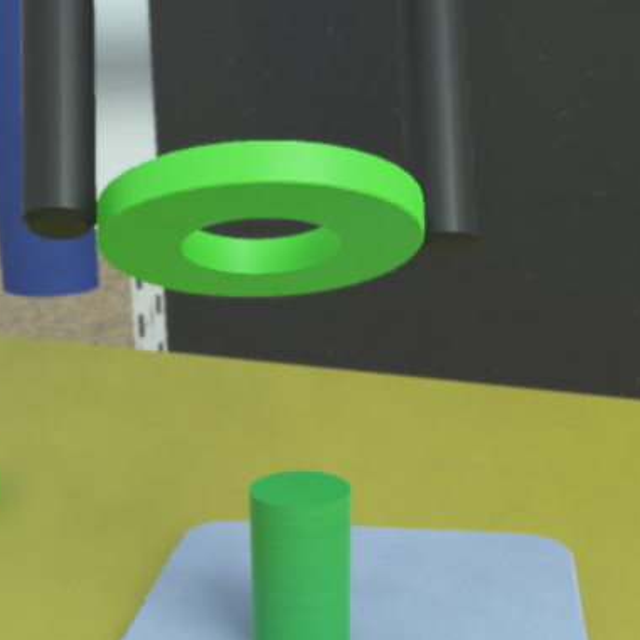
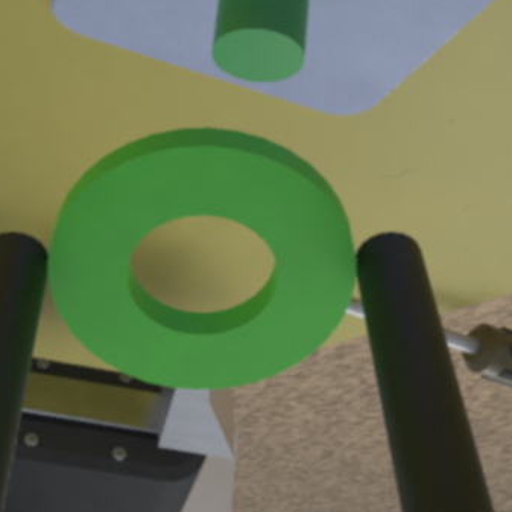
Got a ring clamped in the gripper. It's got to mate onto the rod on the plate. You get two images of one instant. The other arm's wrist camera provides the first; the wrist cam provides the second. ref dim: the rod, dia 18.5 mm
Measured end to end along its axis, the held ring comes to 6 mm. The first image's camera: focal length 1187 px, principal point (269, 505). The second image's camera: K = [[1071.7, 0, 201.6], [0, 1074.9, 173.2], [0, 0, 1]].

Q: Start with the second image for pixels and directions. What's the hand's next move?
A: Tilt the ring's rear end 5° to the left and 29° away from the viewer, pivoting on its leading end. Shift the ring 6.3 mm to the right. Then push it straight on.
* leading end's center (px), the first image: (260, 247)
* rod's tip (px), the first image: (299, 488)
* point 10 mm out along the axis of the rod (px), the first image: (299, 435)
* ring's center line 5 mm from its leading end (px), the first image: (260, 218)
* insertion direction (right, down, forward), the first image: [0.02, 0.93, 0.37]
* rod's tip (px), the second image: (257, 56)
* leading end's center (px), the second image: (202, 255)
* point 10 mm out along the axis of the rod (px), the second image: (253, 99)
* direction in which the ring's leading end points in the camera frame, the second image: [0.00, -0.55, 0.84]
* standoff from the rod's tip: 43.6 mm
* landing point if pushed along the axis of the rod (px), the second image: (226, 54)
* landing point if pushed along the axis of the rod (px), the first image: (266, 492)
